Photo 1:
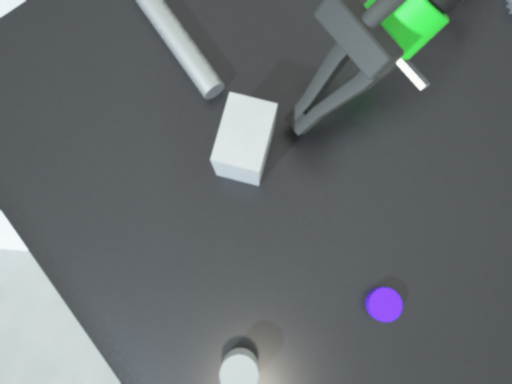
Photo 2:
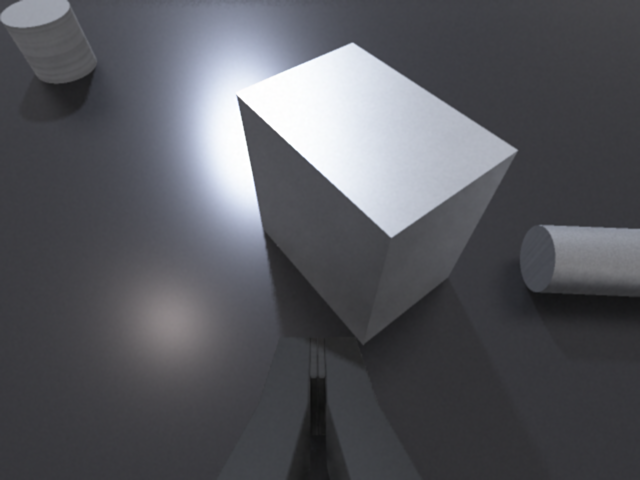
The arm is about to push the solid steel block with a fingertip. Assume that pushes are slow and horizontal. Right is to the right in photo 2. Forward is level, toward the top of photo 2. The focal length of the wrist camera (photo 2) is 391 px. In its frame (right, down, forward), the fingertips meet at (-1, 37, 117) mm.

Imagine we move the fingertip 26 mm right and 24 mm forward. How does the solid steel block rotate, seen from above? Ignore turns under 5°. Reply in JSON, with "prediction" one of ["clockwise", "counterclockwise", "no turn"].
{"prediction": "counterclockwise"}

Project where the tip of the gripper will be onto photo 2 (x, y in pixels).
(395, 291)

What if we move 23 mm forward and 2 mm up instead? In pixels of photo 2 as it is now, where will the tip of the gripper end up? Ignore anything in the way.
(317, 290)

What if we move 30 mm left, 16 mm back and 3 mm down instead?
(210, 424)

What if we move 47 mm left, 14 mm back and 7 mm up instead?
(139, 406)
